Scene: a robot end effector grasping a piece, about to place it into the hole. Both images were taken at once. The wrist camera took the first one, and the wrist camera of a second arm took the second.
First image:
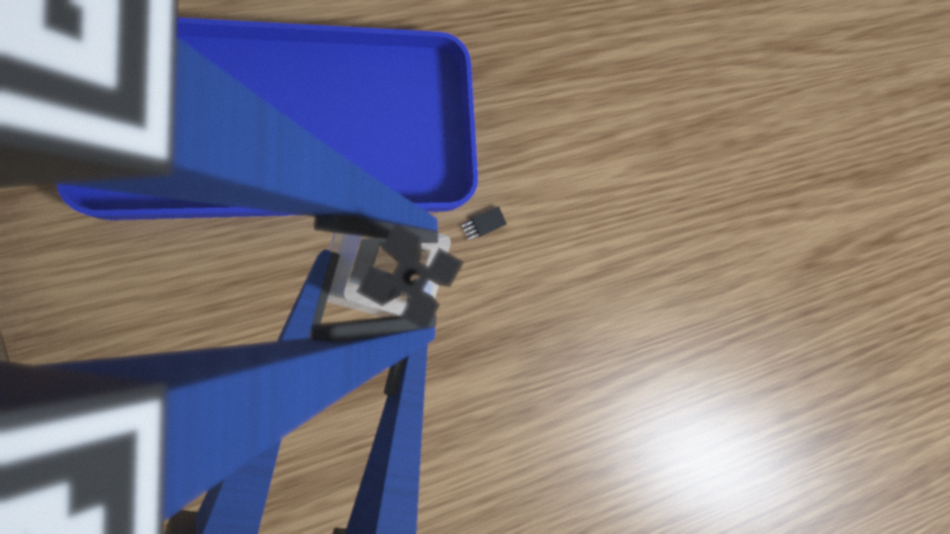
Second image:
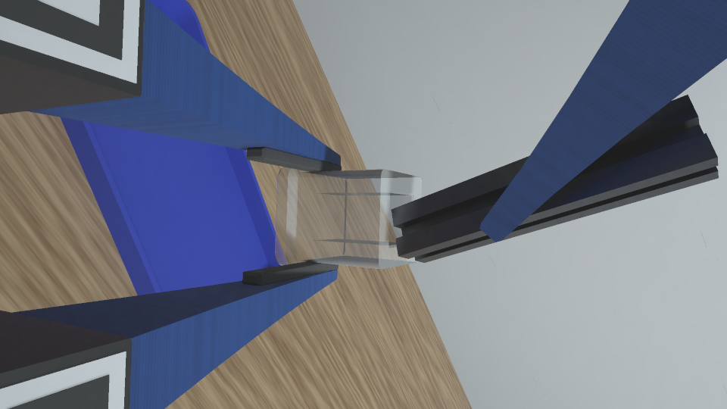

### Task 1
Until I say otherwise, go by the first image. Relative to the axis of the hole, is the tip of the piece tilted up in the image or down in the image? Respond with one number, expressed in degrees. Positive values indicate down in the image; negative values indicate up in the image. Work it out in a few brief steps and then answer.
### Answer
Tip at (415, 279)
50 mm back along its center line: (410, 276)
If it were straight, that would be at (535, 284)
The difference has a component of 6.7 px up in the image
At about 7.54 px/mm, that's 6.7 / 7.54 = 0.9 mm
Its tail end leans asin(0.9 / 50) = 1° that way, so its tip points down in the image
Answer: 1

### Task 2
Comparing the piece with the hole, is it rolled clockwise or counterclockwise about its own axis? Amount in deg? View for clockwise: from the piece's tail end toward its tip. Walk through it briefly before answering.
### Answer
Across its tip, its midline runs from (404, 299) to (427, 259)
Matched to the hole, that would run from (409, 301) to (422, 257)
So it's rolled about 13° clockwise
Answer: clockwise, 13°

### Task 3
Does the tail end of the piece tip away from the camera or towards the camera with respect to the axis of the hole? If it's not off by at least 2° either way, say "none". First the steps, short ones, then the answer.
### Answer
Tip at (415, 279)
50 mm back along its center line: (410, 276)
If it were straight, that would be at (535, 284)
The difference has a component of 115.1 px towards the camera
At about 6.84 px/mm, that's 115.1 / 6.84 = 16.8 mm
Its tail end leans asin(16.8 / 50) = 20° that way, so its tip points away from the camera
Answer: towards

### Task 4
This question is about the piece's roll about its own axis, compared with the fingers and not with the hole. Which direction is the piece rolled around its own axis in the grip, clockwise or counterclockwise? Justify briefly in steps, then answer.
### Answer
Across its tip, its midline runs from (404, 299) to (427, 259)
Square in the fingers, that would run from (415, 302) to (416, 256)
So it's rolled about 28° clockwise
Answer: clockwise

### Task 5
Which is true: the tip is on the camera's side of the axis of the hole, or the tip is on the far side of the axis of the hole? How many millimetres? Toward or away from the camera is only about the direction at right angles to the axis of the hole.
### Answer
far side, 3.0 mm

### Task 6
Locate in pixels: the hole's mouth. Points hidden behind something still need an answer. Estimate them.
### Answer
(399, 266)

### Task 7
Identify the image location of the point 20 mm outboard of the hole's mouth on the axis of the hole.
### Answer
(431, 266)

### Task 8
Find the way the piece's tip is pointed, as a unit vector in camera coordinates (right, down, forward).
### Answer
[-0.09, 0.02, 1.00]

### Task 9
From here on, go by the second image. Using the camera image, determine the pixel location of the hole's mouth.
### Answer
(402, 219)

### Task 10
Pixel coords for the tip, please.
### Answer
(408, 236)

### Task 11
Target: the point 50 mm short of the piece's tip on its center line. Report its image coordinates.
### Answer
(693, 141)

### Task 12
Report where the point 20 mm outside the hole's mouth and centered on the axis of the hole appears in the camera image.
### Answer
(496, 222)

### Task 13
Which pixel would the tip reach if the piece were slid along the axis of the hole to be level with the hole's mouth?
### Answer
(398, 236)

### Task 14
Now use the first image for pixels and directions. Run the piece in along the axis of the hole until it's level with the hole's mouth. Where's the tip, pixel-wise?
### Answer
(412, 279)

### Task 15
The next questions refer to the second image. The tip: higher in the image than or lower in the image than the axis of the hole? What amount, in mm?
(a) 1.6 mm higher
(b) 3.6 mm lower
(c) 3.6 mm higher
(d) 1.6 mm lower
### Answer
b
